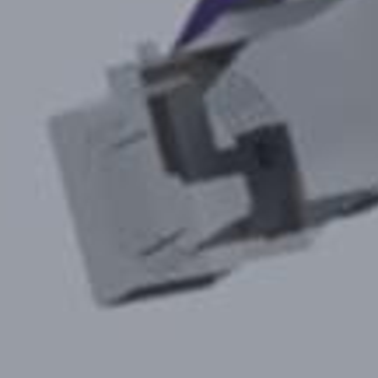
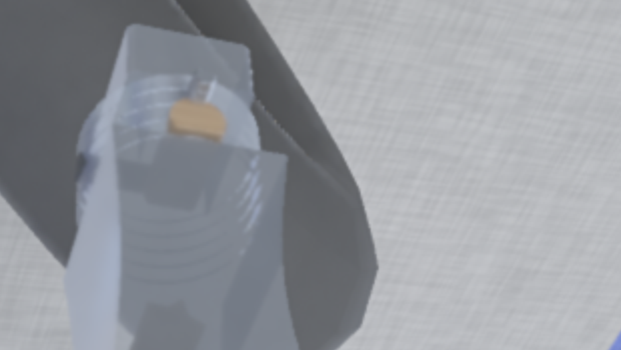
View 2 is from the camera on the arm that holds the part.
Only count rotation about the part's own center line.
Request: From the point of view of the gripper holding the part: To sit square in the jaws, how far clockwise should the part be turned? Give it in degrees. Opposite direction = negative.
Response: -16
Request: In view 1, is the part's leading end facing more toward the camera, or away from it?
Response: Toward
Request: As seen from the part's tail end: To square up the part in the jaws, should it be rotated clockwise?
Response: No
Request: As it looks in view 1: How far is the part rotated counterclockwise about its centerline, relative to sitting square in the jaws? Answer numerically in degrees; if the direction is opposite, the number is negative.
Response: 16
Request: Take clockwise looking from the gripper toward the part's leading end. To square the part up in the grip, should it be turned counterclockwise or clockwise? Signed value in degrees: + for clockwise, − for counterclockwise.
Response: -16
